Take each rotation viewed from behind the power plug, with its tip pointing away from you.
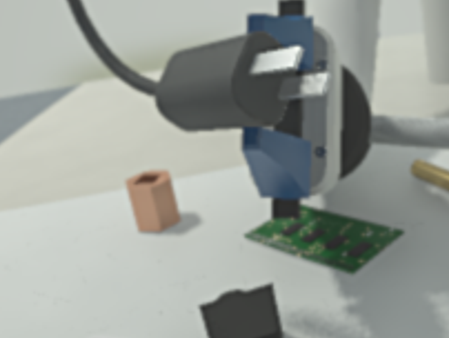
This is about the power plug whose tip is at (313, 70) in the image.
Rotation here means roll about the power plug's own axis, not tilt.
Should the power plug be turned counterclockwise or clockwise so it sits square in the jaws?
Clockwise
